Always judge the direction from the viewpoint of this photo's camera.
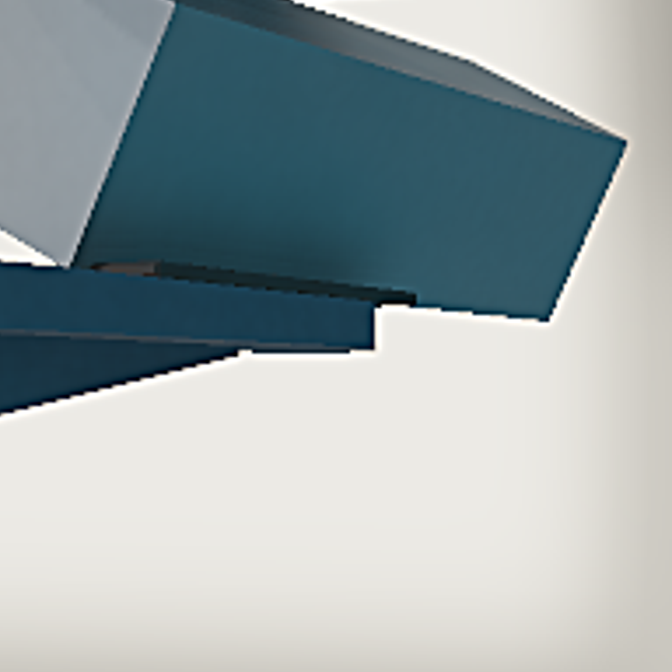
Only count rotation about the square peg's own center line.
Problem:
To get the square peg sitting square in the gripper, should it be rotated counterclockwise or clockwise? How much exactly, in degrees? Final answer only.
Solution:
27° counterclockwise
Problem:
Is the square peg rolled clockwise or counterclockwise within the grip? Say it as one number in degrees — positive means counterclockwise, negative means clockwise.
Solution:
-27
